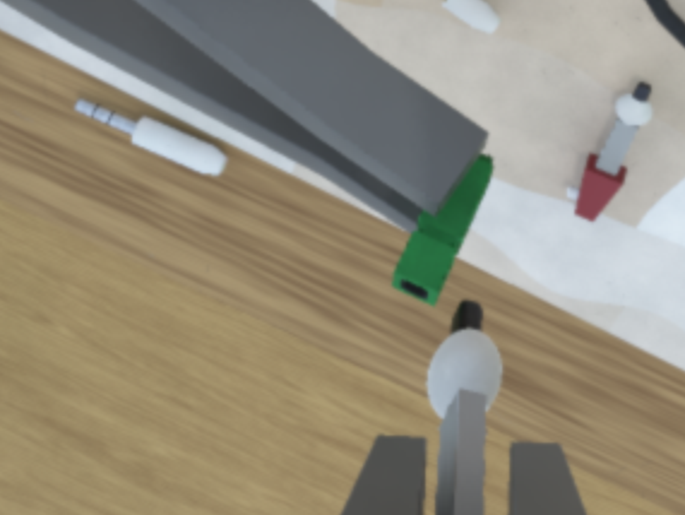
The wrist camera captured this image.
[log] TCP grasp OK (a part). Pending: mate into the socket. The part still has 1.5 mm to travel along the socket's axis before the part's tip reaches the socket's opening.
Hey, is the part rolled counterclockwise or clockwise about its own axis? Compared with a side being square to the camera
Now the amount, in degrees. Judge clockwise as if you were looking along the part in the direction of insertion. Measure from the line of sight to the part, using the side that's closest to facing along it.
Can't tell exactly from this view: probably between 43° clockwise and 12° clockwise. I'd look again from closer, or from another side.
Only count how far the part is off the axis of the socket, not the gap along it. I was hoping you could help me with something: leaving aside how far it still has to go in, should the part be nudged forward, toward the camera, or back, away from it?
back
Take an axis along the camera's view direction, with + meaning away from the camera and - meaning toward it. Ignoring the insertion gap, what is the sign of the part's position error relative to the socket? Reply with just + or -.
-
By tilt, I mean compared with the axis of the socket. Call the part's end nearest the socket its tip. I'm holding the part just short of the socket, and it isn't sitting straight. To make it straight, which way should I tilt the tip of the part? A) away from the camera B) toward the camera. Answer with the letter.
B
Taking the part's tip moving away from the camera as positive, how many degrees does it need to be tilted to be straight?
-31°
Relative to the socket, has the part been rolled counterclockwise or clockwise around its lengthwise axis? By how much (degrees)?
Hard to tell from this view: probably between 29° clockwise and 2° counterclockwise. A closer look or another angle would help.
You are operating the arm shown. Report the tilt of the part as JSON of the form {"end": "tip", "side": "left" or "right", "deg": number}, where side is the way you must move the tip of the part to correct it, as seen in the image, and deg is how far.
{"end": "tip", "side": "right", "deg": 15}
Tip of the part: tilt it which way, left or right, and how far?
15° to the right
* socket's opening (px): (414, 289)
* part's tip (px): (467, 310)
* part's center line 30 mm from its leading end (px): (459, 492)
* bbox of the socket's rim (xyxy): [401, 280, 427, 298]
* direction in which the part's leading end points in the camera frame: [0.05, -0.52, 0.86]
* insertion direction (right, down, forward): [0.40, -0.78, 0.48]
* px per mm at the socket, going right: 6.5
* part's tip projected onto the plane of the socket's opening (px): (471, 301)
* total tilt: 34°
